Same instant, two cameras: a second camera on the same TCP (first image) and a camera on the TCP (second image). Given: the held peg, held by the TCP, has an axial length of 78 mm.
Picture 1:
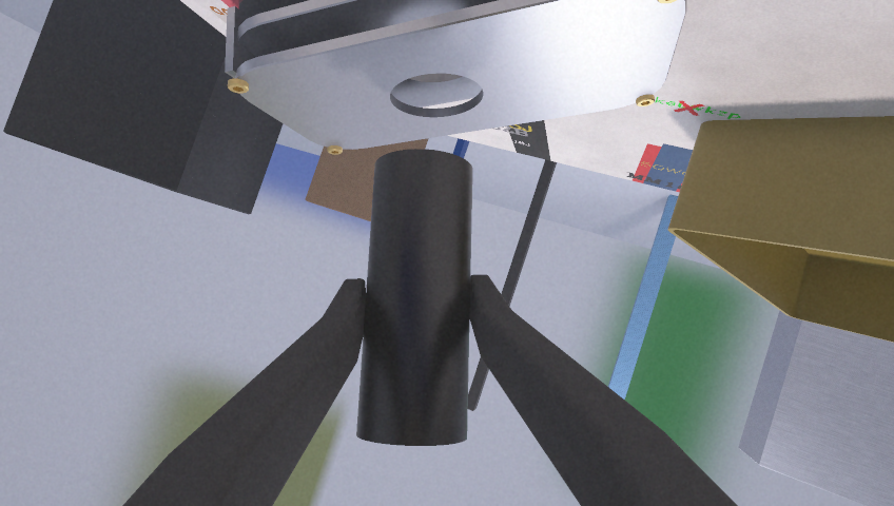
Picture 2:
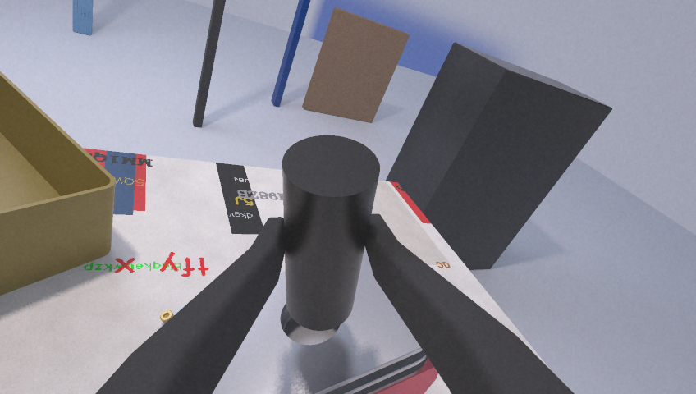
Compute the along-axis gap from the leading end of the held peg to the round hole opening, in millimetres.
28.4 mm

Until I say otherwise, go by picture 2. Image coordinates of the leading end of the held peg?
(320,298)

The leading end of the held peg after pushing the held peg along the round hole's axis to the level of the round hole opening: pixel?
(321,332)

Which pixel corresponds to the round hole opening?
(311,315)

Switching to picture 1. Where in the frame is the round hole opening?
(436,97)

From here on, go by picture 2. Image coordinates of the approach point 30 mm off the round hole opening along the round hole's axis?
(308,280)

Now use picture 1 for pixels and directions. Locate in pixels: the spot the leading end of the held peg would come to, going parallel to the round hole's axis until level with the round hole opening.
(421,84)

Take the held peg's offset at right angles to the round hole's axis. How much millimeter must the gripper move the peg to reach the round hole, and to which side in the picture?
4.9 mm to the right

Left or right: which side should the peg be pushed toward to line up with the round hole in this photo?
right

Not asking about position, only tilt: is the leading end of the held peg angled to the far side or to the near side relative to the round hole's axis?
Far side

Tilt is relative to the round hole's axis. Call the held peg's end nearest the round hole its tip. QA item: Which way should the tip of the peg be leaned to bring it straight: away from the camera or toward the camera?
The tip should be leaned 3° toward the camera.

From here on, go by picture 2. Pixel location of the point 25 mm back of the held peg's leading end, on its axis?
(322,265)

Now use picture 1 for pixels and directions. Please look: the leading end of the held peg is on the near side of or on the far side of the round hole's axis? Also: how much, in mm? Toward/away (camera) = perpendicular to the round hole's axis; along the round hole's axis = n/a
Near side, 9.5 mm

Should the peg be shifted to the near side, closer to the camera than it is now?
No

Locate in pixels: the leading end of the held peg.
(423,169)

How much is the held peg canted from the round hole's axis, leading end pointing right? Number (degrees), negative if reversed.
4

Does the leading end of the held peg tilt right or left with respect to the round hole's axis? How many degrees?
Right, 4°

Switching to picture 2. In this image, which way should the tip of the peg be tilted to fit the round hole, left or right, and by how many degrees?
Right, 4 degrees

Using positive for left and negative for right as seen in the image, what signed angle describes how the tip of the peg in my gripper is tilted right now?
4°
